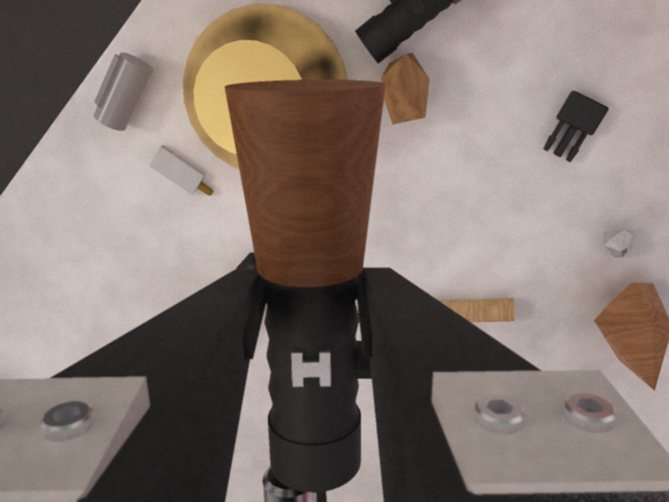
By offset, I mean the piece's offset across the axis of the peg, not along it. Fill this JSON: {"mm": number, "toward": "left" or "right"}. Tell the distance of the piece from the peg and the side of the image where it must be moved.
{"mm": 6.4, "toward": "left"}
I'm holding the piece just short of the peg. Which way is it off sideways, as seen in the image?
Right.
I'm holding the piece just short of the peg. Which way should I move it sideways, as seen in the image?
Left.
